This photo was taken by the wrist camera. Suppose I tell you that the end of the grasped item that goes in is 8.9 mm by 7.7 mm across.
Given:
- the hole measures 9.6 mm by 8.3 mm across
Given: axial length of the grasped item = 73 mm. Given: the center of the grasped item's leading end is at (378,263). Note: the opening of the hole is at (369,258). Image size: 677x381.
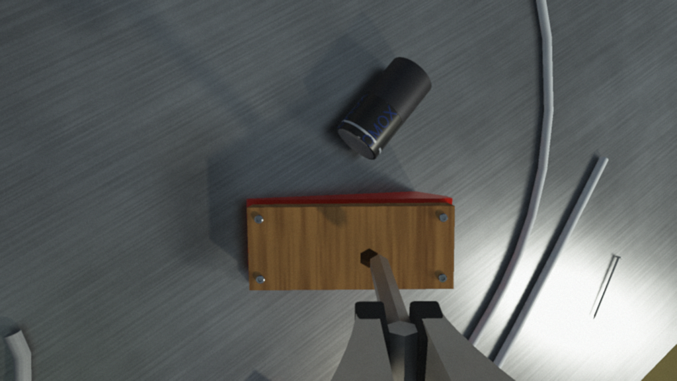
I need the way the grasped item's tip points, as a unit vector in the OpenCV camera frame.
[0.00, -0.15, 0.99]
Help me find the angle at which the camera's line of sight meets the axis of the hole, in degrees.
14.7°
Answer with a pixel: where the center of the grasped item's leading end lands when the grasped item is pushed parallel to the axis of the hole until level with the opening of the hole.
(376,257)
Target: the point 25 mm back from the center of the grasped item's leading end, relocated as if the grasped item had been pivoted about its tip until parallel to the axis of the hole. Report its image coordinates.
(384,280)
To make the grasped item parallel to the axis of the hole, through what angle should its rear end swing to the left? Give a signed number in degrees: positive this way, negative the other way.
0.3
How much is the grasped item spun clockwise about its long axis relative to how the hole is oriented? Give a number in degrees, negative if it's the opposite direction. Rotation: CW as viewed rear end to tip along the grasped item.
0.0
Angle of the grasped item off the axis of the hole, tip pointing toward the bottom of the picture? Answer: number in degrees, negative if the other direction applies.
-3.9
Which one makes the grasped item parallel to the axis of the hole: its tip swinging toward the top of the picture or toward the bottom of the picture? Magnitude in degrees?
down, 3.9°
